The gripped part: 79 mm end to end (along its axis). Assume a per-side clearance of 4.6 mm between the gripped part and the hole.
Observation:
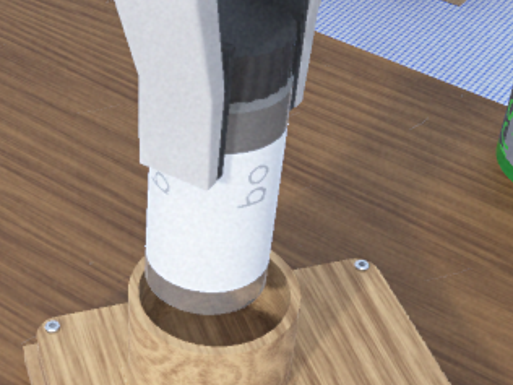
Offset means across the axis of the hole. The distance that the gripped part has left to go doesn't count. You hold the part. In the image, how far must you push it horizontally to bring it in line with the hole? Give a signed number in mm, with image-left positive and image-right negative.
-2.8 mm
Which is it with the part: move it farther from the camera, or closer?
Move it farther from the camera, 1.5 mm.
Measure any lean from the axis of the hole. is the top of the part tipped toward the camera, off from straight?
no
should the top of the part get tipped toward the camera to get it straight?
yes
